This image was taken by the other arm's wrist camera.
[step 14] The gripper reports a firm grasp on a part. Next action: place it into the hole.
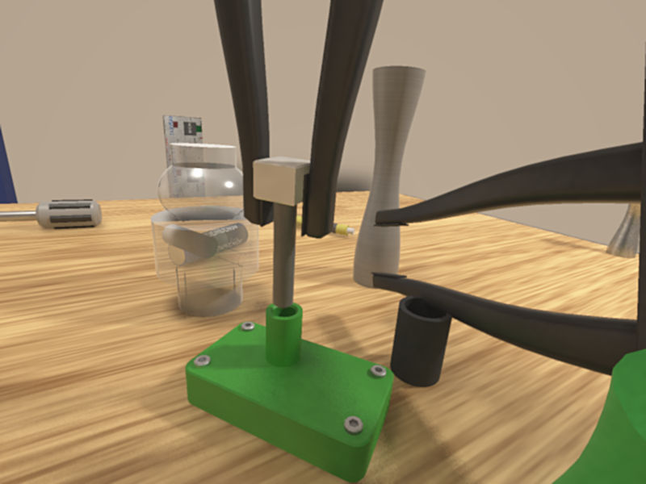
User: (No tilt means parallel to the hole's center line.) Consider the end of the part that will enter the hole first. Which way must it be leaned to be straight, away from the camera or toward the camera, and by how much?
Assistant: Toward the camera, 4°

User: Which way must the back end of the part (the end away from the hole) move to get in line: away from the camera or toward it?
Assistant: Away from the camera

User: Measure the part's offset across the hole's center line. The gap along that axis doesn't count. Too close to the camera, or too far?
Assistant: Too close.
